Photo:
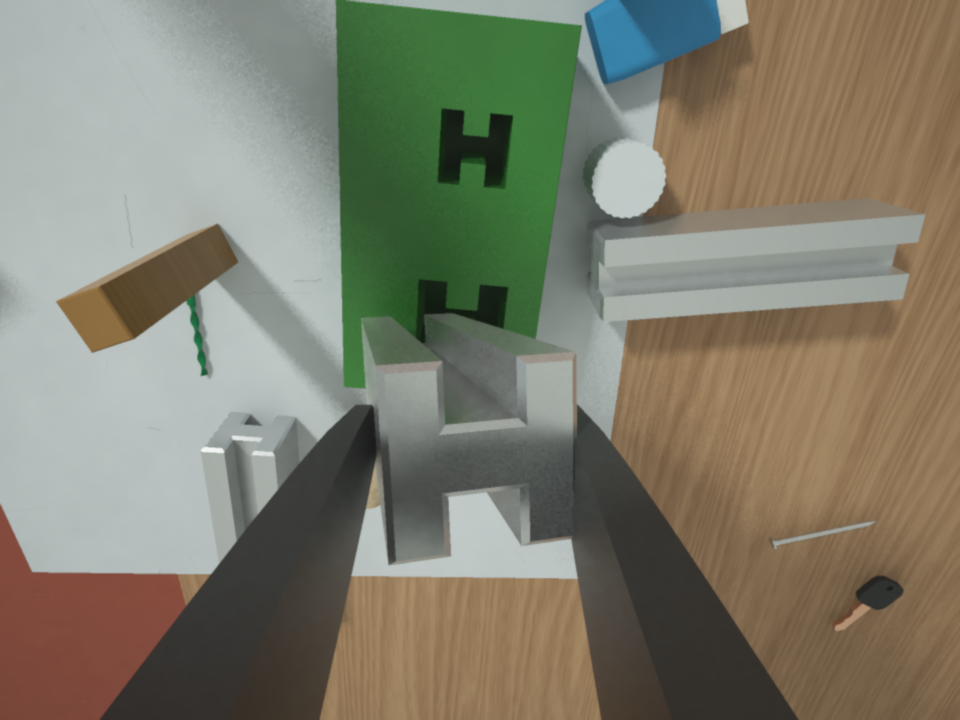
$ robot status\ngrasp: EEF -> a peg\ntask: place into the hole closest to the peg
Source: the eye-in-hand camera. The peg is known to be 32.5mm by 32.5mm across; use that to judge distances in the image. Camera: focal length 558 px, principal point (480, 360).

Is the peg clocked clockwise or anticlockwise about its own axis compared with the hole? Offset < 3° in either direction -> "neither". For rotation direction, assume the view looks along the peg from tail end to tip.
Anticlockwise

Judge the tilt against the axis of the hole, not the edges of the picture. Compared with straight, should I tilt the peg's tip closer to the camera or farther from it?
Closer to the camera.

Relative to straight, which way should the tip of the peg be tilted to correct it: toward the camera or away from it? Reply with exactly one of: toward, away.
toward

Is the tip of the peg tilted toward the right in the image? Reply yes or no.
no

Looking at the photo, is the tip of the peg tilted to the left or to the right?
To the left.

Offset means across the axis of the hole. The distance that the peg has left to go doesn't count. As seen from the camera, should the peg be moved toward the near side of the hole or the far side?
near

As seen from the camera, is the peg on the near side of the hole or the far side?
far
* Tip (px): (409, 360)
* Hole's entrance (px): (460, 324)
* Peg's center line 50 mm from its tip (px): (428, 384)
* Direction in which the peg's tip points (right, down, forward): [-0.22, -0.14, 0.96]
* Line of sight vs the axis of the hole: 23°

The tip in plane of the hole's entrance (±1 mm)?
No
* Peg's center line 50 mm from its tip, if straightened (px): (389, 438)
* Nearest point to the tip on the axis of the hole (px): (459, 338)
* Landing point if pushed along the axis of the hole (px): (413, 345)
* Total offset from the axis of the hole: 20.1 mm
